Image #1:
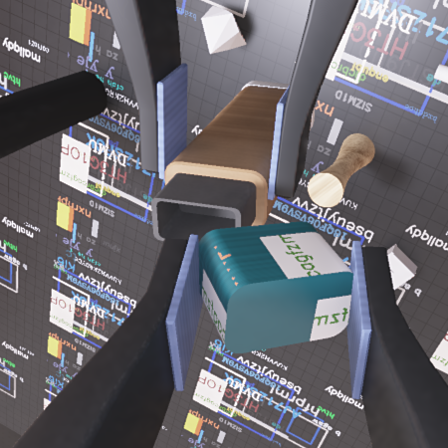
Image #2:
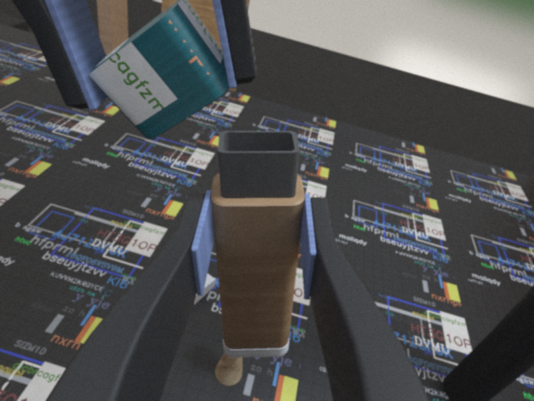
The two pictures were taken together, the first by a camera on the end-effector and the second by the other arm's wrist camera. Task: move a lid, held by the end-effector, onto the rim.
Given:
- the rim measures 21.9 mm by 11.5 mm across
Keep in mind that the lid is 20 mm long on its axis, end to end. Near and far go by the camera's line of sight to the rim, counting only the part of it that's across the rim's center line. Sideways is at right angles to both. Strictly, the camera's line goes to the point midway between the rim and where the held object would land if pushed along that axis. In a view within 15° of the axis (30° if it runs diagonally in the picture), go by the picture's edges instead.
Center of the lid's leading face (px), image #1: [256, 257]
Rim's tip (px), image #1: [195, 224]
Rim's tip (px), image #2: [258, 141]
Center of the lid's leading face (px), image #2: [191, 104]
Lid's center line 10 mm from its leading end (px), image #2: [164, 72]
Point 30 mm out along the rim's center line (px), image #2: [260, 25]
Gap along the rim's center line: 1.08 cm
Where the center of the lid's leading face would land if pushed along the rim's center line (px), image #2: [195, 141]
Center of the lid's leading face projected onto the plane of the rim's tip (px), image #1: [267, 233]
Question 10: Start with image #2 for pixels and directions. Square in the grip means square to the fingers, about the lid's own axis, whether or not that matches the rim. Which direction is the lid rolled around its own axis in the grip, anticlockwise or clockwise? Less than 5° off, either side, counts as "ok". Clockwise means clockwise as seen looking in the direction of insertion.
Clockwise
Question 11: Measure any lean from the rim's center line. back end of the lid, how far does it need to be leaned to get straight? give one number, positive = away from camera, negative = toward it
-5°
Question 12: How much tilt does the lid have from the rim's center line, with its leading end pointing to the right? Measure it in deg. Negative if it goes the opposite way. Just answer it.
34
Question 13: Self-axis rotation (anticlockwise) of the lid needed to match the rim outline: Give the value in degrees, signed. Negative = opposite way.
5
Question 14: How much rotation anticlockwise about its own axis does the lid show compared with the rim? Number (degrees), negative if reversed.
-5
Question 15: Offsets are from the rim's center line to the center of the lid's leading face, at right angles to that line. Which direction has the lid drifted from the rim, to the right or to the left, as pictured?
It has drifted to the left.
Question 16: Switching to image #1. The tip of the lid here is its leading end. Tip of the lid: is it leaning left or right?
Left.
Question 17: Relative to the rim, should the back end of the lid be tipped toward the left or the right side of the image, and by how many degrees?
Toward the left side, 31 degrees
